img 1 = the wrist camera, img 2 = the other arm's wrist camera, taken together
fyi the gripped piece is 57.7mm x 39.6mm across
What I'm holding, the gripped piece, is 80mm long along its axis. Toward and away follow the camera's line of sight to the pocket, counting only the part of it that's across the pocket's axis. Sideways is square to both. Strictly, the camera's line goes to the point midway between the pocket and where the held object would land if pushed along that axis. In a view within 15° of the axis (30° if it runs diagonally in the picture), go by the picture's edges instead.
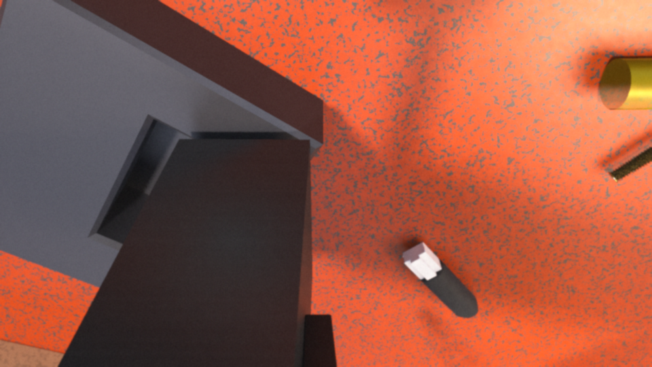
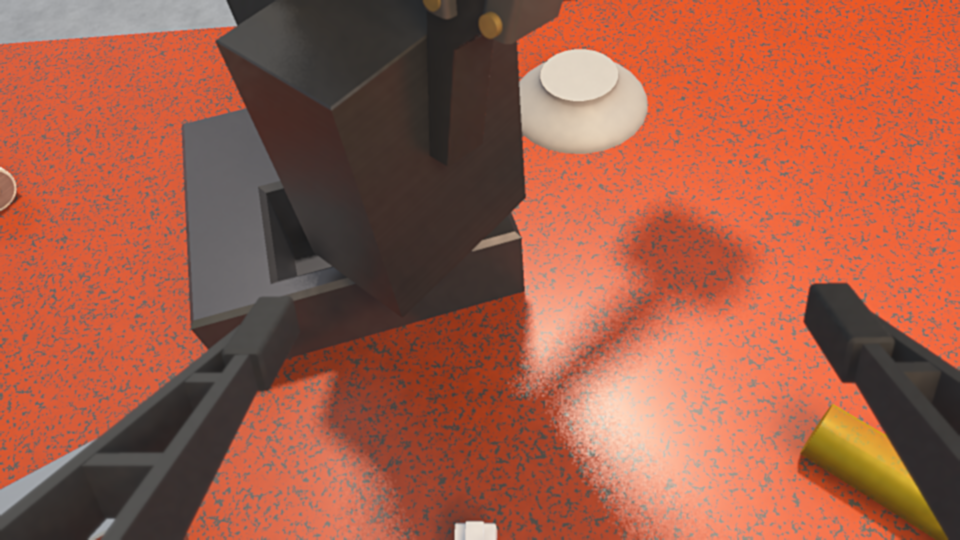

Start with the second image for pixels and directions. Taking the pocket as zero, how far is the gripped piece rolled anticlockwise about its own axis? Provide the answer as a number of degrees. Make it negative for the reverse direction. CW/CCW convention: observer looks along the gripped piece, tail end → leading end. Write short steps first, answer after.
Across its leading end, its midline runs from [357, 284] to [479, 173]
Matched to the pocket, that would run from [334, 249] to [506, 203]
So it's rolled about 34° anticlockwise
Answer: 34
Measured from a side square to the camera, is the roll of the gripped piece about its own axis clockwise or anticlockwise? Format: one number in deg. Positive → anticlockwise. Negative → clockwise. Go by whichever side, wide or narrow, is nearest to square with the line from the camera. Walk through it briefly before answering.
Across its leading end, its midline runs from [357, 284] to [479, 173]
Square to the camera, that would run from [334, 247] to [507, 205]
So it's rolled about 36° anticlockwise
Answer: 36
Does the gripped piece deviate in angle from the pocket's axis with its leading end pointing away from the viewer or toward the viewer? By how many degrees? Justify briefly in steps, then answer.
Leading end at [421, 226]
50 mm back along its center line: [391, 106]
If it were straight, that would be at [392, 108]
The difference has a component of 2.1 px away from the viewer
At about 2.58 px/mm, that's 2.1 / 2.58 = 0.8 mm
Its tail end leans asin(0.8 / 50) = 1° that way, so its leading end points toward the viewer
Answer: 1 deg toward
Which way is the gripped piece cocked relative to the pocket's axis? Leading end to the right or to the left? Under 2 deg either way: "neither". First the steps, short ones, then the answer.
Leading end at [421, 226]
50 mm back along its center line: [391, 106]
If it were straight, that would be at [392, 108]
The difference has a component of 0.2 px to the right
At about 3.8 px/mm, that's 0.2 / 3.8 = 0.1 mm
Its tail end leans asin(0.1 / 50) = 0° that way
Answer: neither
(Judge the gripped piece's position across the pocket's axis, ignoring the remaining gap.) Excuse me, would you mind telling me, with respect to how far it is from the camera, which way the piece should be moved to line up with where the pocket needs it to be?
Farther from the camera
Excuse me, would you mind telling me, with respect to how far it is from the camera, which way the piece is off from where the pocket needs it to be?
Too near the camera
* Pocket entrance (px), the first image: [175, 209]
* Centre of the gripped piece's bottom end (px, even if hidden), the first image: [253, 212]
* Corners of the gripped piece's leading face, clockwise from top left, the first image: [181, 139], [308, 140], [311, 271], [208, 270]
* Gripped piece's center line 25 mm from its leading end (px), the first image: [241, 266]
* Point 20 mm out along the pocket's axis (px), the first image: [159, 249]
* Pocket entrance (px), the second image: [353, 208]
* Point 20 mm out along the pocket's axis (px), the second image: [338, 169]
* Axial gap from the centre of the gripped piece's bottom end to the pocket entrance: 7.7 mm
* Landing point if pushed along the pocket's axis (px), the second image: [425, 240]
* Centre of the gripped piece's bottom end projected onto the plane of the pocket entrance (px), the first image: [255, 198]
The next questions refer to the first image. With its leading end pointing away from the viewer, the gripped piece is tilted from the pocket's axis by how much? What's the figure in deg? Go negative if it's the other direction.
0
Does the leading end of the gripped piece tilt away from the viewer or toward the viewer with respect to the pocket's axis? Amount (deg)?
0 deg
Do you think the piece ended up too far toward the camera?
Yes
